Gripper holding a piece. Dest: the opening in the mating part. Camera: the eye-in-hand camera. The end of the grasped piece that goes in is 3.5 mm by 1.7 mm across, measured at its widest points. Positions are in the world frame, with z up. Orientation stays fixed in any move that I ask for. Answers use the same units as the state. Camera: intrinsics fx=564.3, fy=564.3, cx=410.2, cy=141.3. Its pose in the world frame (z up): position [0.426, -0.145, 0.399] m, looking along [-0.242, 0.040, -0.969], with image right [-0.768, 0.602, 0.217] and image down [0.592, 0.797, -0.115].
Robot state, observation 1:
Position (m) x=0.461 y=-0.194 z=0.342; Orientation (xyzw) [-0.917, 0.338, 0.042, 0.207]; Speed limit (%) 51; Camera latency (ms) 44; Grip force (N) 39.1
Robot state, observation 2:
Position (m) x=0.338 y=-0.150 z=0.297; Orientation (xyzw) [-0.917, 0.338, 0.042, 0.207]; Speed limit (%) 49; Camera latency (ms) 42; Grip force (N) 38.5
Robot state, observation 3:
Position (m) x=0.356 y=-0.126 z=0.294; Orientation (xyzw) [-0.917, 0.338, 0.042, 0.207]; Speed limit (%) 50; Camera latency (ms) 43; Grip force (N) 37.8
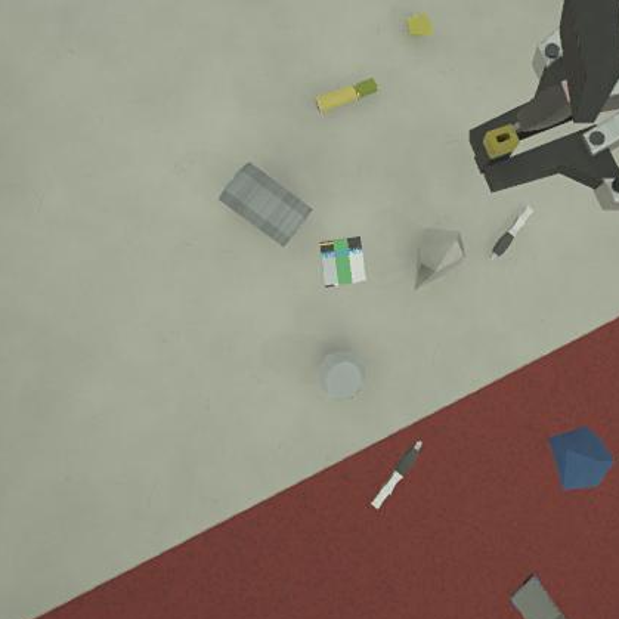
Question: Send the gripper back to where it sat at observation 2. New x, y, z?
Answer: x=0.338 y=-0.150 z=0.297
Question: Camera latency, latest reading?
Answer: 43 ms
